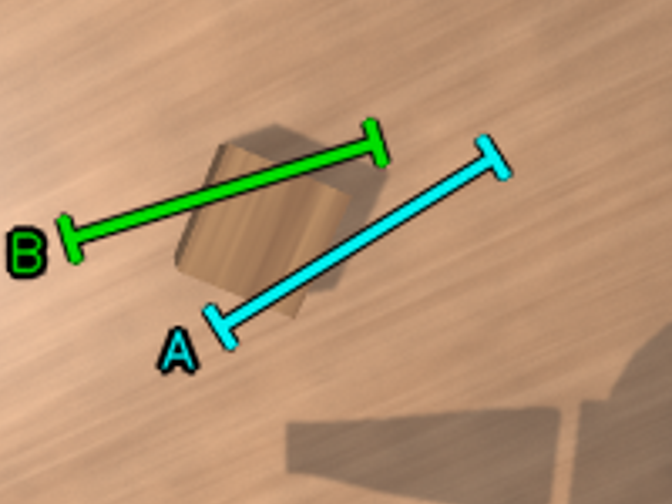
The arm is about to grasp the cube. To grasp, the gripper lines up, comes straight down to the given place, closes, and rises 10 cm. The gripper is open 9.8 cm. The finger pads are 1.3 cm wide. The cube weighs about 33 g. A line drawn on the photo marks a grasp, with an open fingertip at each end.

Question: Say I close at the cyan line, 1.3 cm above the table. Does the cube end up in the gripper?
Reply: No
